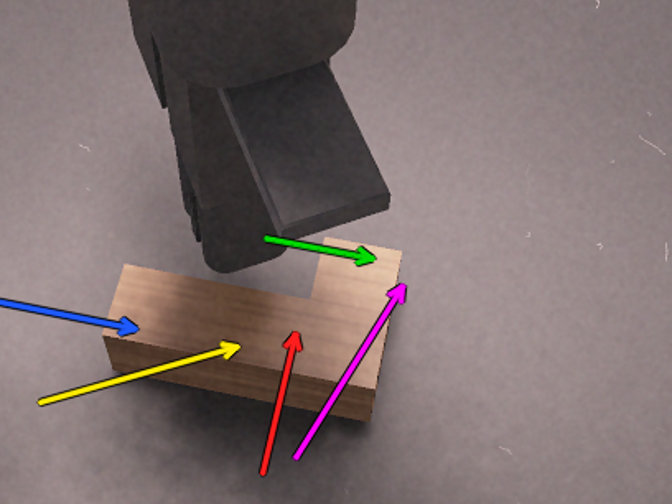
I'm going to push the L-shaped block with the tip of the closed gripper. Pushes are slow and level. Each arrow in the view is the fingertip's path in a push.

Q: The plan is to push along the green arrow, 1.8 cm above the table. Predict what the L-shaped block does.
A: It slides, and turns clockwise by about 35° (seen from above).
